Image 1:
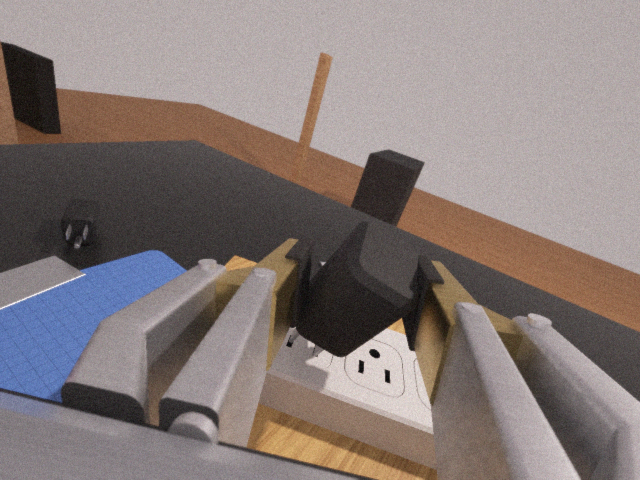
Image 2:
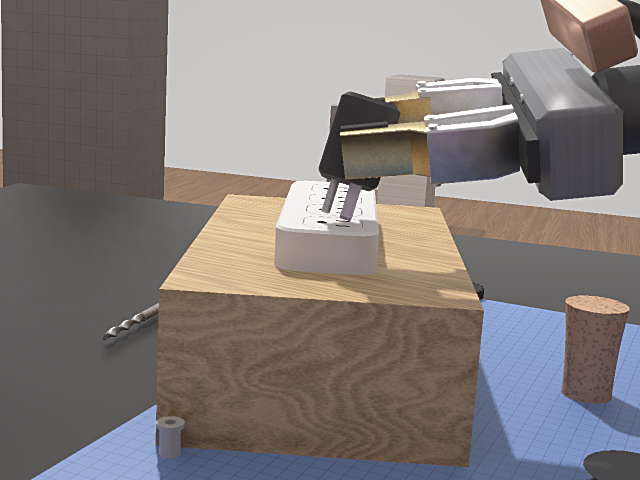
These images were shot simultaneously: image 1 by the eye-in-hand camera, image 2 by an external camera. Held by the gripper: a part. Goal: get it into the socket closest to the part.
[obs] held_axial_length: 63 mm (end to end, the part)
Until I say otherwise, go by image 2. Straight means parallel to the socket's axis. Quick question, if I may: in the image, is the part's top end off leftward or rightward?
It is off 13.8° rightward.
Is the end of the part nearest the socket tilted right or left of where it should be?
left
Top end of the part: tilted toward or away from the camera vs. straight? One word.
away
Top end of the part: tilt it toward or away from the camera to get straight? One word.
toward
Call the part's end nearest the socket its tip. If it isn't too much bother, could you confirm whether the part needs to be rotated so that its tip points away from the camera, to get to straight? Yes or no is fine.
Yes
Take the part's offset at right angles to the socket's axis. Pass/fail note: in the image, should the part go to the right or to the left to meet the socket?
To the left
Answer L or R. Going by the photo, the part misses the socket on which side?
R
